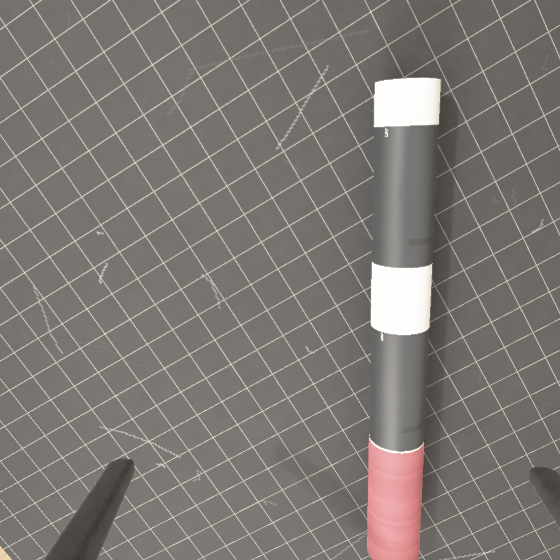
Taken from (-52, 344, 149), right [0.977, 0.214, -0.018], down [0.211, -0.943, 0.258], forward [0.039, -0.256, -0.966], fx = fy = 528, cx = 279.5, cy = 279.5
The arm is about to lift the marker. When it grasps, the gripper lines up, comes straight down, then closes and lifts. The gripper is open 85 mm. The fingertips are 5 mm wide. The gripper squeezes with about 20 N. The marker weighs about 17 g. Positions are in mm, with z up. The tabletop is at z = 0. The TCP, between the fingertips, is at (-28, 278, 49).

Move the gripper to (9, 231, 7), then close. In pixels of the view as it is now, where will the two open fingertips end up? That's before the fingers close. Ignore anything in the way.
(265, 534) and (533, 540)

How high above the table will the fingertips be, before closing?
7 mm

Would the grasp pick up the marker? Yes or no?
Yes
